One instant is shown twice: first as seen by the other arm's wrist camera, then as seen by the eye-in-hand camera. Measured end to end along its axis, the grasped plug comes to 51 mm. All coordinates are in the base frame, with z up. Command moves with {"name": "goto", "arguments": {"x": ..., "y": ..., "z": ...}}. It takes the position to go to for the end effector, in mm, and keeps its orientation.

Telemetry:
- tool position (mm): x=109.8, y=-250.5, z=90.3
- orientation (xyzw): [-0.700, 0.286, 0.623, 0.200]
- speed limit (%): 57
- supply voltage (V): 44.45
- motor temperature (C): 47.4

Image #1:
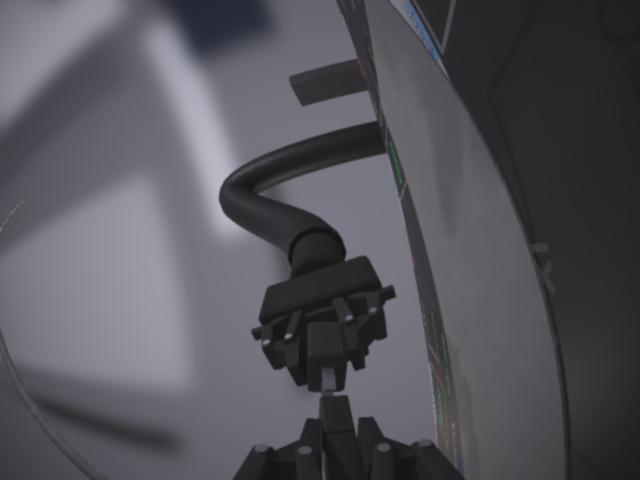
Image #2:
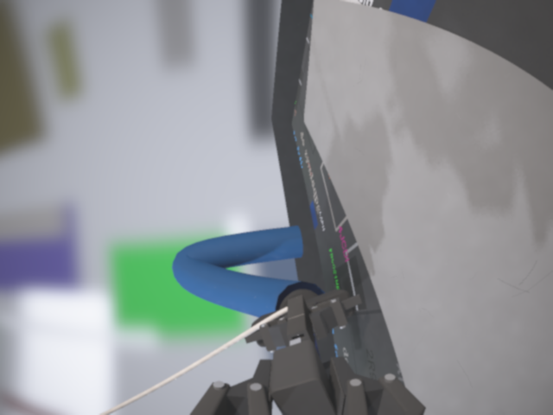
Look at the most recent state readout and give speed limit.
57%
